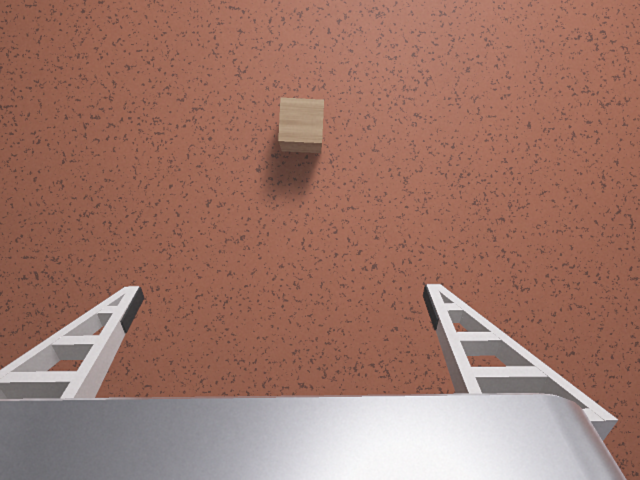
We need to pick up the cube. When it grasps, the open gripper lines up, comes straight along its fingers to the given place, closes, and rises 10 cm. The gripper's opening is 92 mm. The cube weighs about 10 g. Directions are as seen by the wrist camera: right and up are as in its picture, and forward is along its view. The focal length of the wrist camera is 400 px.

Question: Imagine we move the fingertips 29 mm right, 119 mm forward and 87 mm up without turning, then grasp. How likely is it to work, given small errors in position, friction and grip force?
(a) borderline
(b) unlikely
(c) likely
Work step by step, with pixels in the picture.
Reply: Open fingertips: (274, 128) and (420, 128)
Their height above the table: 9 mm
Way in: clear.
The fingers overlap it by 21 mm from their tips.
Width at the pads: 24 mm
Once gripped, the pads press on it head-on.
Weight: about 10 g
Center of mass: (301, 126)
The pads can hold that.
Answer: c
